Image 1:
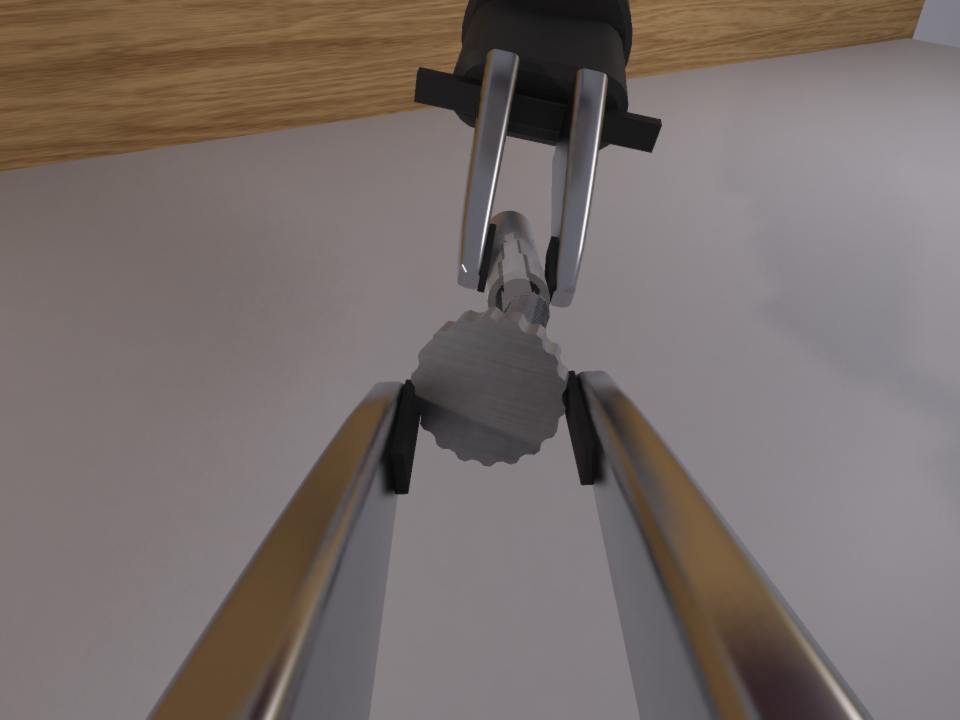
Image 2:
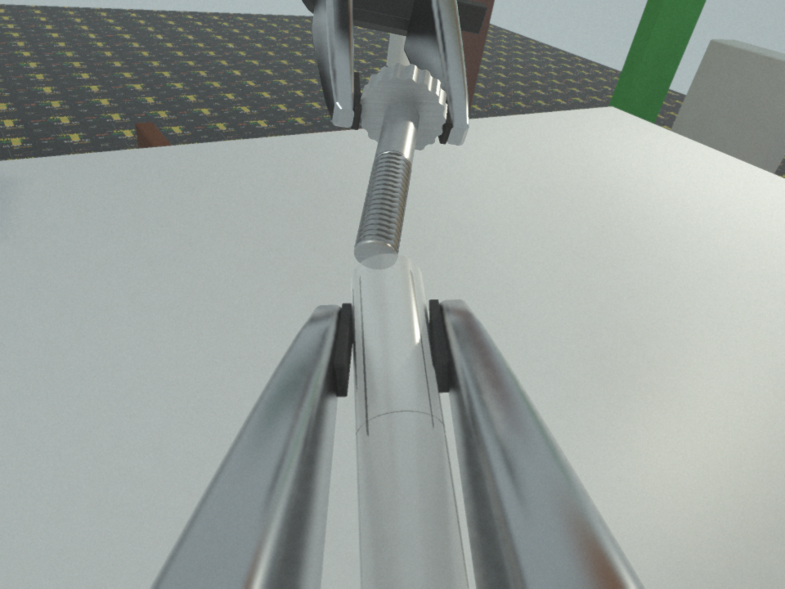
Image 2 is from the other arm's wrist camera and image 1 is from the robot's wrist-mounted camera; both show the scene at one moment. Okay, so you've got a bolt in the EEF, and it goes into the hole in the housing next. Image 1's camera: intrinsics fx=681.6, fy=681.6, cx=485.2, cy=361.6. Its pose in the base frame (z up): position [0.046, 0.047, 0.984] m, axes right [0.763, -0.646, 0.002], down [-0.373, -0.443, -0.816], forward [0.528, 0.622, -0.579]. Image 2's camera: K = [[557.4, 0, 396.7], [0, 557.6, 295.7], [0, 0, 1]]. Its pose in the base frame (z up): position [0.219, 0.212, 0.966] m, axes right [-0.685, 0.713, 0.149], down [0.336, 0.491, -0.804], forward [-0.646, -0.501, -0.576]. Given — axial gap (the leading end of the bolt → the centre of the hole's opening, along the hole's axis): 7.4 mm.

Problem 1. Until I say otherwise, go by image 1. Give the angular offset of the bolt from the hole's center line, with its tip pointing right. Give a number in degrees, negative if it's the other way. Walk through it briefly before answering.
Tip at (528, 312)
50 mm back along its center line: (494, 379)
If it were straight, that would be at (548, 422)
The difference has a component of 46.2 px left
At about 6.17 px/mm, that's 46.2 / 6.17 = 7.5 mm
Its tail end leans asin(7.5 / 50) = 9° that way, so its tip points right
Final answer: 9
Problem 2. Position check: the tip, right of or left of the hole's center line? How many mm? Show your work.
Tip at (528, 312), hole at (518, 300)
Gap along the axis ≈ 7.4 mm
Pushed straight in, it lands at (526, 301)
Its miss has a component of 7.8 px right
Scale that way ≈ 4.18 px/mm
Offset = 7.8 / 4.18 = 1.9 mm
Final answer: Right, 1.9 mm
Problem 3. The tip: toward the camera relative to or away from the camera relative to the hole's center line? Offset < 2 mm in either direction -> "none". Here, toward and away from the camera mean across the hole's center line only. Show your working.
Image 1: tip at (528, 312), hole at (518, 300)
Image 2: tip at (375, 256), hole at (386, 279)
Let g be the gap along the axis, d the offset away from image 1's camera, and s the offset to the right in image 1
s ≈ 1.9 mm
In image 1 it looks 3.0 mm out along the axis: 0.34 g + 0.94 d - 0.02 s = 3.0
In image 2 it looks 5.4 mm out along the axis: 0.71 g - 0.65 d + 0.27 s = 5.4
Solving: g = 7.4 mm, d = 0.6 mm
Final answer: none
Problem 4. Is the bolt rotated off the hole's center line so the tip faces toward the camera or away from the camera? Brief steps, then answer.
Tip at (528, 312)
50 mm back along its center line: (494, 379)
If it were straight, that would be at (548, 422)
The difference has a component of 46.4 px toward the camera
At about 5.44 px/mm, that's 46.4 / 5.44 = 8.5 mm
Its tail end leans asin(8.5 / 50) = 10° that way, so its tip points away from the camera
Final answer: Away
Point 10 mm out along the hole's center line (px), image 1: (521, 316)
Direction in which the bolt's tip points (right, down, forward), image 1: [0.17, -0.28, 0.94]
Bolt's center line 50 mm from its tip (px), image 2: (401, 118)
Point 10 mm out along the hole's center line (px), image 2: (383, 248)
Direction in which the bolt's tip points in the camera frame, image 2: [-0.12, 0.80, -0.59]
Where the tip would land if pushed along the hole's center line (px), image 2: (377, 280)
